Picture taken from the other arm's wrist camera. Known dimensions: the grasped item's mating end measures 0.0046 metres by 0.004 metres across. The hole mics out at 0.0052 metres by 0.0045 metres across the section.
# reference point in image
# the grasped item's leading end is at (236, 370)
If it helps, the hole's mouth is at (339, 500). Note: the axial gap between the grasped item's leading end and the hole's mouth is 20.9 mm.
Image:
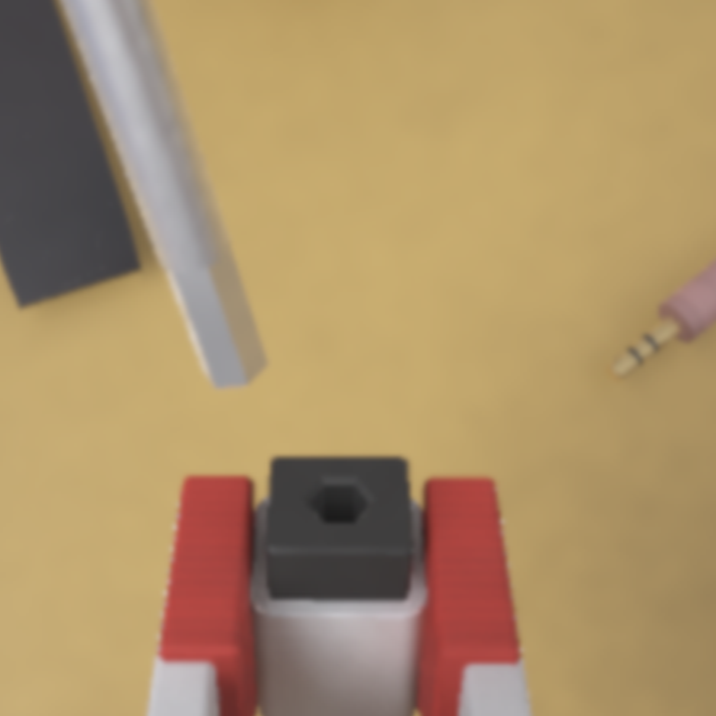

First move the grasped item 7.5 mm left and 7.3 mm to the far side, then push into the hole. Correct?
No. That move goes the wrong way. Tilt the grasped item's rear end 12 degrees right, pivoting on its tip. Twist it 5 degrees counterclockwise, as seen from its rear end. Move the grasped item 7.5 mm right and 7.3 mm to the far side. Then slide it straight in.
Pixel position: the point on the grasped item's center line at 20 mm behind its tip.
(145, 107)
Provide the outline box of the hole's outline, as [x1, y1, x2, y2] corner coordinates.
[310, 480, 368, 519]
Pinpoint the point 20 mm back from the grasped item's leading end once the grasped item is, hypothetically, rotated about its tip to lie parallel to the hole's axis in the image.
(219, 101)
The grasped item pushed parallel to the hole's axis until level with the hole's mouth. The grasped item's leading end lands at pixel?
(250, 568)
